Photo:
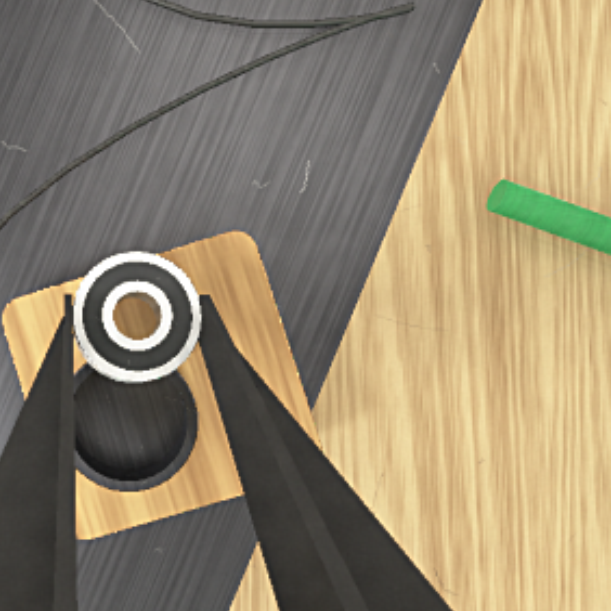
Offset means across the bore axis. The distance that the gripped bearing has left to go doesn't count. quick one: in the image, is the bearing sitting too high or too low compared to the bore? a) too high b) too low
a

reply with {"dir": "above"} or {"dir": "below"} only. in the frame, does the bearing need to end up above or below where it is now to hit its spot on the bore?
{"dir": "below"}

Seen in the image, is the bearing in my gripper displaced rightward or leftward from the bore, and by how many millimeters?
Rightward, 1.6 mm

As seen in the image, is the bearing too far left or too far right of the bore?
Too far right

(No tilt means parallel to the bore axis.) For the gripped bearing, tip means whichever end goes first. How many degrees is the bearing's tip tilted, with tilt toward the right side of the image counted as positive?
-5°

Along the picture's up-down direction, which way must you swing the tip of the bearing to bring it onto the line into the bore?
Upward

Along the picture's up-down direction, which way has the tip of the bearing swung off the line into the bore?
Downward

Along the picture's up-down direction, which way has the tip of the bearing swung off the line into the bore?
Downward
